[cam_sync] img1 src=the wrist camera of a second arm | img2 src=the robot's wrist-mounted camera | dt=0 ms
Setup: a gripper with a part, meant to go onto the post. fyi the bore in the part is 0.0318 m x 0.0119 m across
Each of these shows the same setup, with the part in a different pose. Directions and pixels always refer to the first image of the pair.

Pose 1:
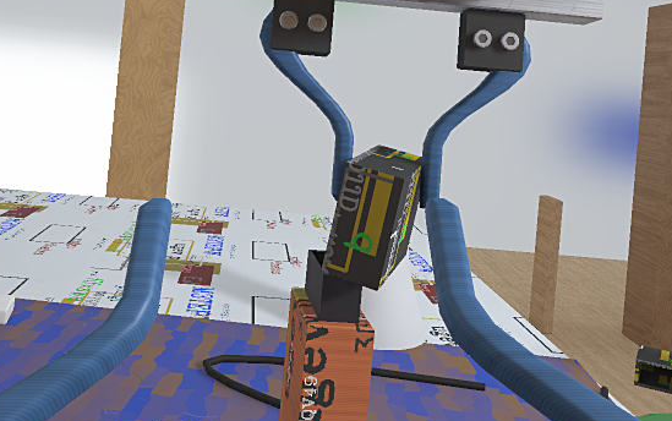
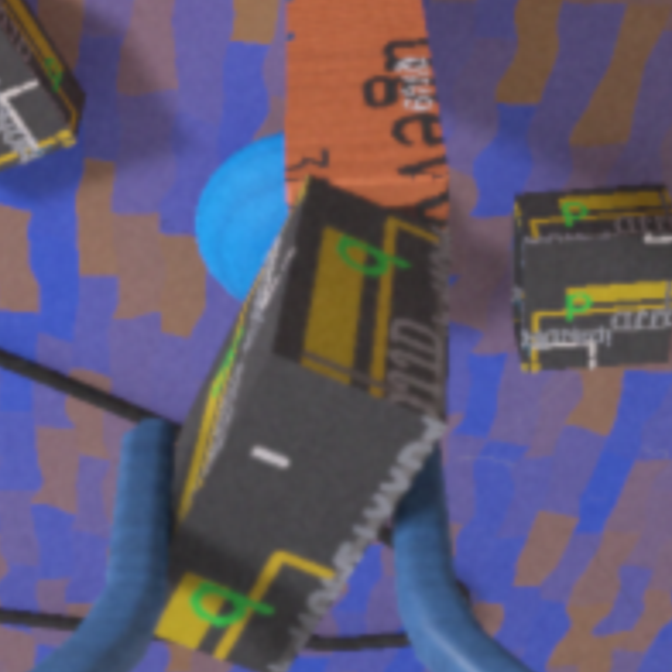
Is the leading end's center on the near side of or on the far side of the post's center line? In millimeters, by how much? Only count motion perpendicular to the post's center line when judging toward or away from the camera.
Near side, 10 mm

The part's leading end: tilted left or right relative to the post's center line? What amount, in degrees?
Left, 8°

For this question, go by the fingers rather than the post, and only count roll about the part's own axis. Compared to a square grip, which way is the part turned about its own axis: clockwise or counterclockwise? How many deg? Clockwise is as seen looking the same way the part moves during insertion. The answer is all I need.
Clockwise, 23°
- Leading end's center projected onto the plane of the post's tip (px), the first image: [365, 273]
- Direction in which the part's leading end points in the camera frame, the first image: [-0.22, 0.97, 0.10]

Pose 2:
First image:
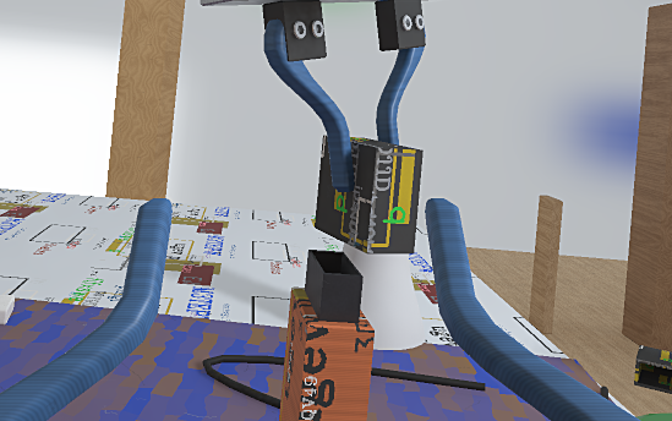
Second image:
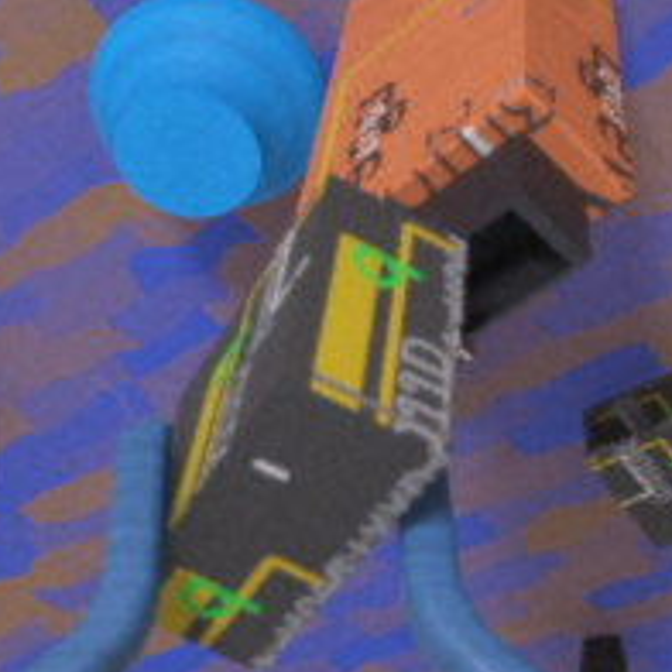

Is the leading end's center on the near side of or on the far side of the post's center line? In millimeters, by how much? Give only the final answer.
Far side, 11 mm

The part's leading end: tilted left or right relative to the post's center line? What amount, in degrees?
0°

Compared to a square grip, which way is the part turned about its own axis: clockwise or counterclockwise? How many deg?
Clockwise, 27°
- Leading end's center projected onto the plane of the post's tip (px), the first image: [359, 257]
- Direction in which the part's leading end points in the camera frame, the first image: [-0.09, 1.00, -0.03]
